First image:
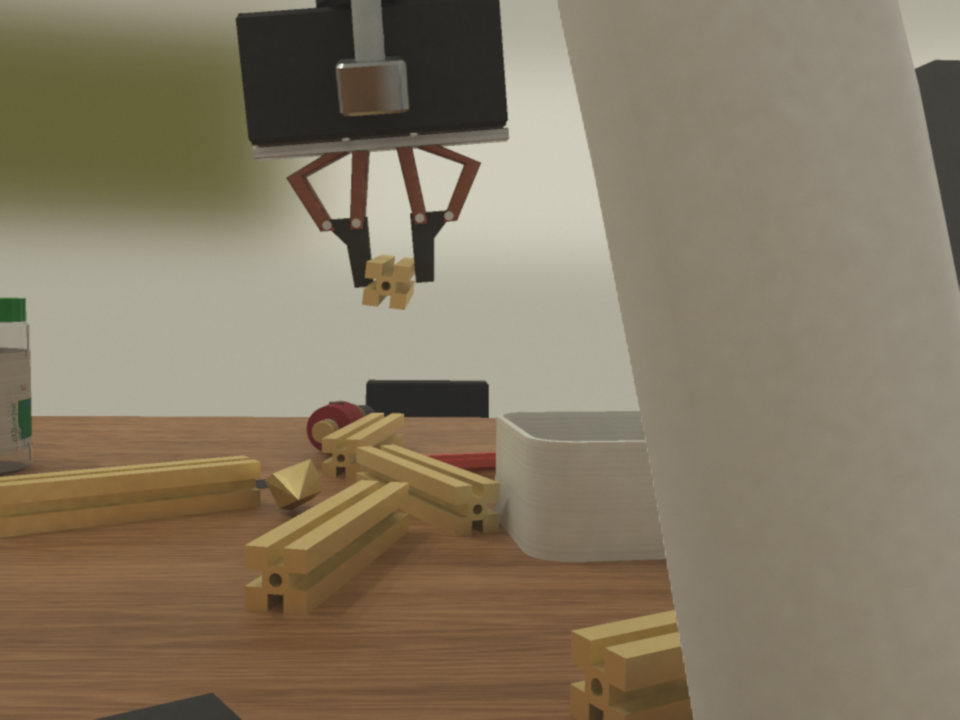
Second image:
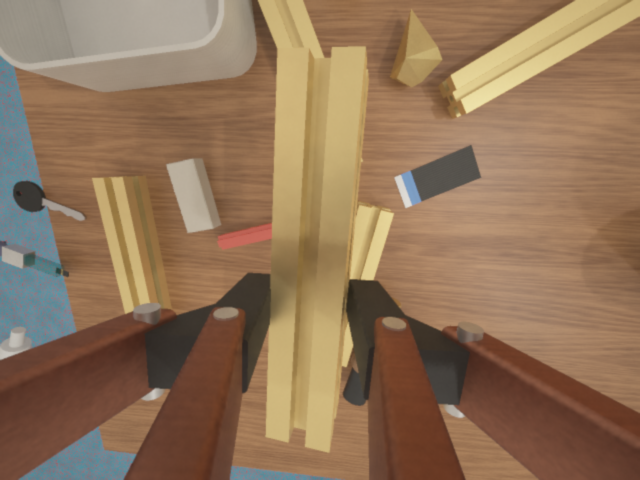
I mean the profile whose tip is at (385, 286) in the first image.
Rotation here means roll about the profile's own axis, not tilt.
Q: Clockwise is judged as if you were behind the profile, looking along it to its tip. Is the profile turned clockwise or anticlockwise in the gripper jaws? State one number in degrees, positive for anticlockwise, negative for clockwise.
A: 12
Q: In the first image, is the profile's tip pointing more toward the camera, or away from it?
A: Toward
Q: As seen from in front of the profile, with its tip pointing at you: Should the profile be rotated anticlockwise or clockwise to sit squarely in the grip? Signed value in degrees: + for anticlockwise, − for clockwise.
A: 12
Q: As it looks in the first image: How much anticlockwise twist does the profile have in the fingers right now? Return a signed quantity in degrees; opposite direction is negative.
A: -12
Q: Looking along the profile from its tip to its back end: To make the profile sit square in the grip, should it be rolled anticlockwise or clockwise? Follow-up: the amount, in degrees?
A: Anticlockwise, 12°
